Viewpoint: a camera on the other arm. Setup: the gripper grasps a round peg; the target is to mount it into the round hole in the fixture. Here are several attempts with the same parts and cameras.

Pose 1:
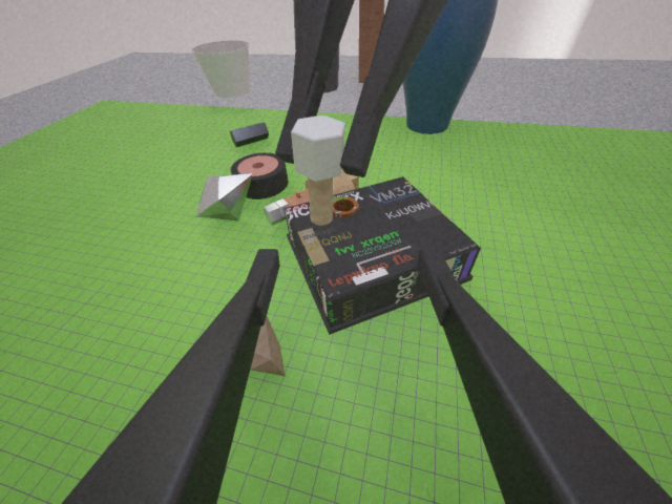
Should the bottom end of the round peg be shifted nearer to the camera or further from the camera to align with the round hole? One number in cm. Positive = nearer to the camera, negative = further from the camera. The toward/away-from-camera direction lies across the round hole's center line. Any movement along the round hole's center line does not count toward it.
-2.79
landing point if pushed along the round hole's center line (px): (323, 238)

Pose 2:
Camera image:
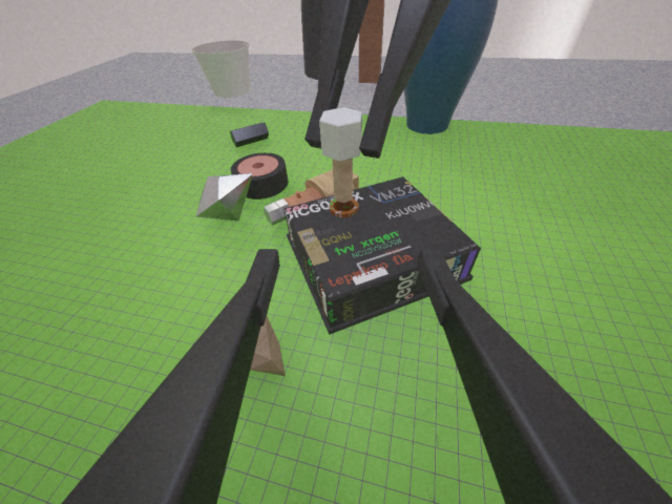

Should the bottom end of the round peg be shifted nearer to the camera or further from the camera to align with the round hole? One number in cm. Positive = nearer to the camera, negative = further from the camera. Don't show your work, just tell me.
0.00
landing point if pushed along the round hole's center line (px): (343, 204)

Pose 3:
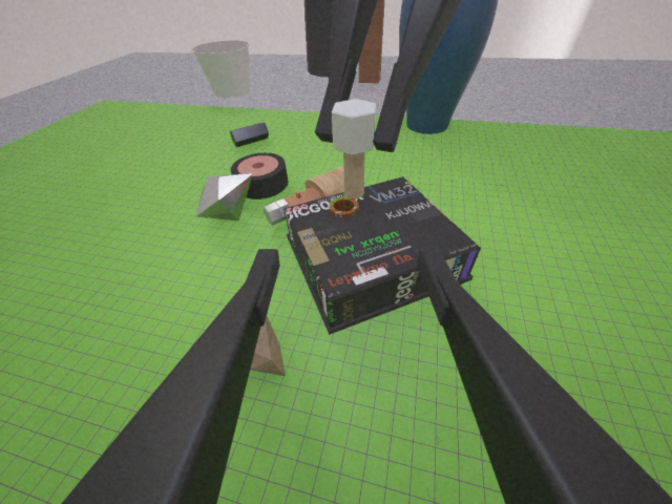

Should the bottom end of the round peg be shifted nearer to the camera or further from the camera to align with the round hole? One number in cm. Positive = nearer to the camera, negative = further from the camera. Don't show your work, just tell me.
-0.43
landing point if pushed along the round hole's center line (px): (354, 209)

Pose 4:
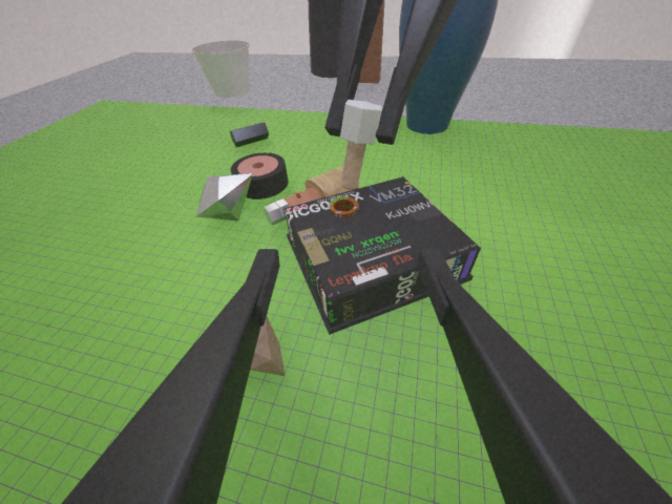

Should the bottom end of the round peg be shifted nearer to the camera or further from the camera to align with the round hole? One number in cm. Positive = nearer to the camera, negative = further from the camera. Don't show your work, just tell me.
1.39
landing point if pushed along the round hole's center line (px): (348, 191)

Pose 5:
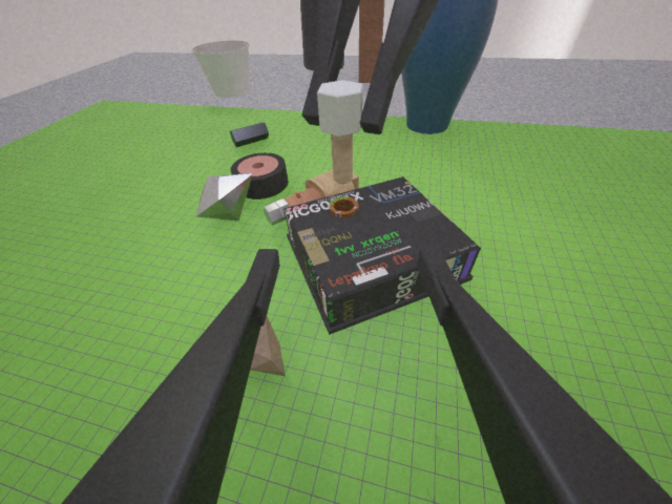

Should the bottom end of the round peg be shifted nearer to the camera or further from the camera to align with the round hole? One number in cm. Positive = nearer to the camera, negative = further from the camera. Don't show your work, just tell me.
0.00
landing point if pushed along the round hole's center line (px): (343, 204)

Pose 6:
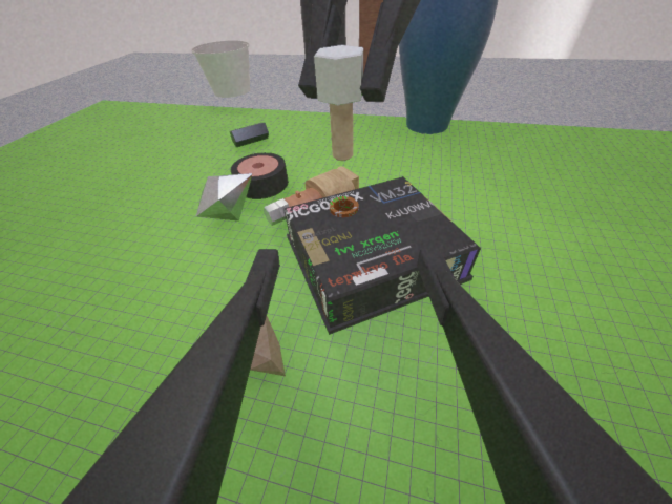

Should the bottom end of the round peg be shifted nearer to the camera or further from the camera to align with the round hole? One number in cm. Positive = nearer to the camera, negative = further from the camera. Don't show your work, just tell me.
-0.01
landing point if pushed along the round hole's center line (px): (344, 205)
